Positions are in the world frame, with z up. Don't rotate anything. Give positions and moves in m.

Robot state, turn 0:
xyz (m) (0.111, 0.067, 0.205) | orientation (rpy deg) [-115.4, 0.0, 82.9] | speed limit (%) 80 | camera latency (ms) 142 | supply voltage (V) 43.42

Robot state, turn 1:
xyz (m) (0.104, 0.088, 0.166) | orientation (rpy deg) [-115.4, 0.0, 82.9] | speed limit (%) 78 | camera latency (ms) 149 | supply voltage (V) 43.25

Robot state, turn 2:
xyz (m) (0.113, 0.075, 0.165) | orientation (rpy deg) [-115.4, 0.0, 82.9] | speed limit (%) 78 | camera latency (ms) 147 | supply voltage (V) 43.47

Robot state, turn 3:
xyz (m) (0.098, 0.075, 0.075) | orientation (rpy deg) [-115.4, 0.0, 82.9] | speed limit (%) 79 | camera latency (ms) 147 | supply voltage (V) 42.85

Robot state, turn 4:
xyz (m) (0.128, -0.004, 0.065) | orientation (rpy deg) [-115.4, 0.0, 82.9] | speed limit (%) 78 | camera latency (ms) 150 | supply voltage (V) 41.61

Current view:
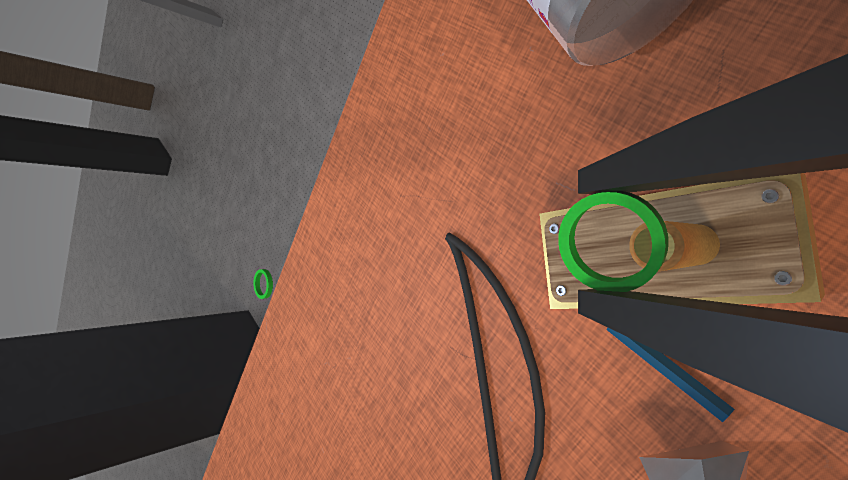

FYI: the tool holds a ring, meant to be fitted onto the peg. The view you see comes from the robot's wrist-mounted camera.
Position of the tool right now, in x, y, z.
(0.128, -0.004, 0.065)
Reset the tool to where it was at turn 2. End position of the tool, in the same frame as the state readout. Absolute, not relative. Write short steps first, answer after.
Now at (0.128, -0.004, 0.065)
Move by (-0.015, 0.079, 0.100)
x: 0.128 - 0.015 = 0.113
y: -0.004 + 0.079 = 0.075
z: 0.065 + 0.100 = 0.165
=> (0.113, 0.075, 0.165)
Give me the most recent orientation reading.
[-115.4, 0.0, 82.9]
